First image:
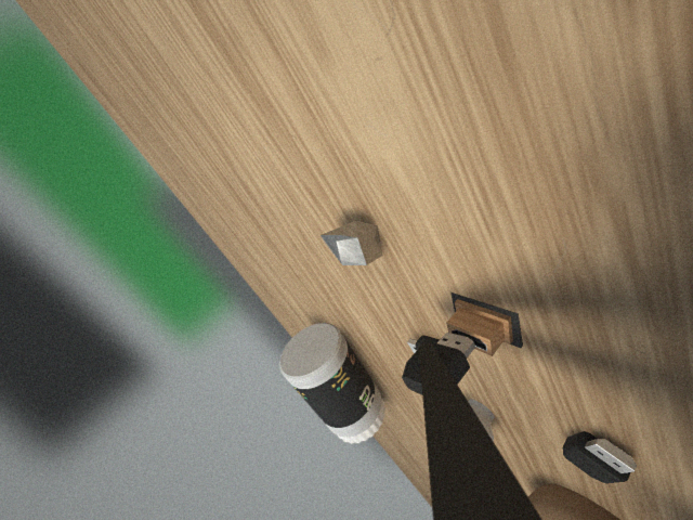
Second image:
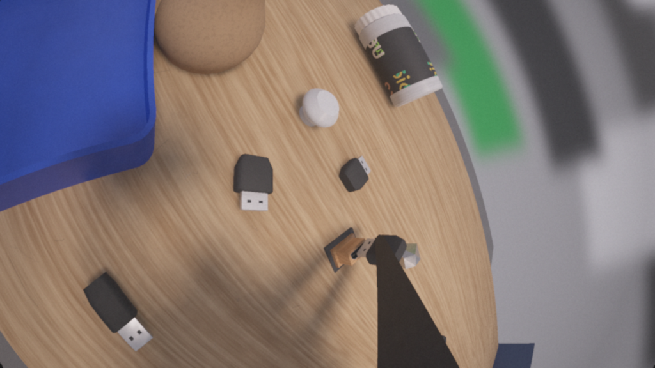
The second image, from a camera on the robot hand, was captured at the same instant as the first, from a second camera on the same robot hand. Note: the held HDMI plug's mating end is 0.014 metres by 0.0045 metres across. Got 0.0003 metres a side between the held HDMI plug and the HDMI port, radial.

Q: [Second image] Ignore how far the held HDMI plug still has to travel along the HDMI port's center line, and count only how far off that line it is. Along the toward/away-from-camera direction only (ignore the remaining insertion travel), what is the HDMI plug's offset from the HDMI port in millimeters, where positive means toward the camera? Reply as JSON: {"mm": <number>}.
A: {"mm": -2.6}

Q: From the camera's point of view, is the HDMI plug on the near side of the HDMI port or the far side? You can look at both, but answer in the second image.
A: The far side.

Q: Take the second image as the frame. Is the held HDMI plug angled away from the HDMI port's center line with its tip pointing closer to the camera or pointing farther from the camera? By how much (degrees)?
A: 0°

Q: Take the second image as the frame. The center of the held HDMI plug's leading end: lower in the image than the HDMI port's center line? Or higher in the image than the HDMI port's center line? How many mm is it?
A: Higher, 2.5 mm

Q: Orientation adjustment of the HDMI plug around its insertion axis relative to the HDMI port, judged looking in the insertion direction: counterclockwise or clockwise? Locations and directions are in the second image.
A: clockwise

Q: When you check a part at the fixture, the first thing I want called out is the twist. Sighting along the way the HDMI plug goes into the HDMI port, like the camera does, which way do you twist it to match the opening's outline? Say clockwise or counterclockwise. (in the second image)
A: clockwise

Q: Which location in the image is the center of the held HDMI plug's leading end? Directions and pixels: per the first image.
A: [459, 338]

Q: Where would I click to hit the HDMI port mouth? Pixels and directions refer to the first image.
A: [468, 338]

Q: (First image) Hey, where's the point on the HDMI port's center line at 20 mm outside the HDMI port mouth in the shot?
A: [439, 374]

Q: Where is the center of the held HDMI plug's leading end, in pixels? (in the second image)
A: [362, 248]

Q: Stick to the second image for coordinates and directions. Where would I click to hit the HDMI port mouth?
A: [358, 251]

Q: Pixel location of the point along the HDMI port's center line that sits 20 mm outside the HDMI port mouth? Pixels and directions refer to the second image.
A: [385, 254]

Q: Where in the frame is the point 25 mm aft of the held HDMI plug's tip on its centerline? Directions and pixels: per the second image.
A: [397, 251]

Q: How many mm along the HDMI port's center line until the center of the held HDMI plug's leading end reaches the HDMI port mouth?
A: 1.2 mm

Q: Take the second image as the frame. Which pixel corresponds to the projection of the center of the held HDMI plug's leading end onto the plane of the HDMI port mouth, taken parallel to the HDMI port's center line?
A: [361, 248]

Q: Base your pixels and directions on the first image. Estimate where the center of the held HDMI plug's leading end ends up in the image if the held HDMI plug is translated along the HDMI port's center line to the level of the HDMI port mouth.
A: [460, 336]

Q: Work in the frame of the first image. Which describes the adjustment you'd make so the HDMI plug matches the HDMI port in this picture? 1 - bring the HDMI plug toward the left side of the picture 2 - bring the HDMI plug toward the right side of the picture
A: 2

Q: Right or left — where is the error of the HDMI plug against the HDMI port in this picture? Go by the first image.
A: Left
